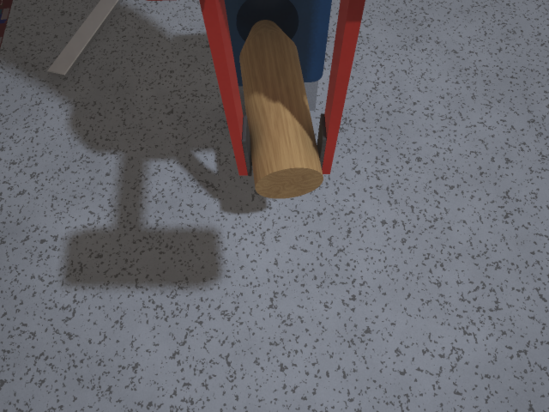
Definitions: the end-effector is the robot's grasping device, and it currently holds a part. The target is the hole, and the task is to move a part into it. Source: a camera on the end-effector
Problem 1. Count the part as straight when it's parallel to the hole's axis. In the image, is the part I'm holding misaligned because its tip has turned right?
No
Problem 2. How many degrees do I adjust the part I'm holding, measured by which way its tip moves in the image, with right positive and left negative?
5°
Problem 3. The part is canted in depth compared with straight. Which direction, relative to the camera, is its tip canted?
Toward the camera
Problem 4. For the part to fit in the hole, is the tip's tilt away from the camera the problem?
No
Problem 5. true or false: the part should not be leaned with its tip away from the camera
false
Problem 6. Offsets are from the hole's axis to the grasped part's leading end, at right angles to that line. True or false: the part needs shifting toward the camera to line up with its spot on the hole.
True
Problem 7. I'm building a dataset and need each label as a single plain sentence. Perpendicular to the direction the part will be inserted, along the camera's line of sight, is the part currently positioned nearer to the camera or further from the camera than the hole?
It is positioned further from the camera.
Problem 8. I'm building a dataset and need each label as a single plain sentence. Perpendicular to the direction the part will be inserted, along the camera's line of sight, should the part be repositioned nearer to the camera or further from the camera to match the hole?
It should be repositioned nearer to the camera.
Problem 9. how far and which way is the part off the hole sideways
1.6 mm left
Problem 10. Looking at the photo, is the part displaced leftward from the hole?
Yes
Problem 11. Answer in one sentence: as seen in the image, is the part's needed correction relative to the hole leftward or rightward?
Its needed correction is rightward.
